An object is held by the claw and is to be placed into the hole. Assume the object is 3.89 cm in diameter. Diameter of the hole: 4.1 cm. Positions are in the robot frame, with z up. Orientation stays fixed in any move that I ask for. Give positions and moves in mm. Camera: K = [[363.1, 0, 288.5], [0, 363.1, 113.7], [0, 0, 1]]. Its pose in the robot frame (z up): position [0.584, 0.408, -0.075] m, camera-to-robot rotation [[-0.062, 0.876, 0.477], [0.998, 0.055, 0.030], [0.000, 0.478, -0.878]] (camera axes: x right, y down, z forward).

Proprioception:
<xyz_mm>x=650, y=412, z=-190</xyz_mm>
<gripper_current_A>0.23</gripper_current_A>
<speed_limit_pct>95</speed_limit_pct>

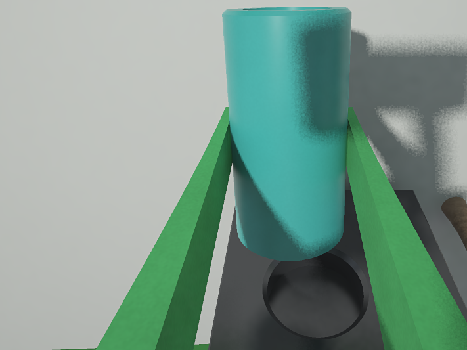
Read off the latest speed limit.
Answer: 95%
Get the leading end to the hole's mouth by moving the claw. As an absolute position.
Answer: x=687, y=425, z=-193
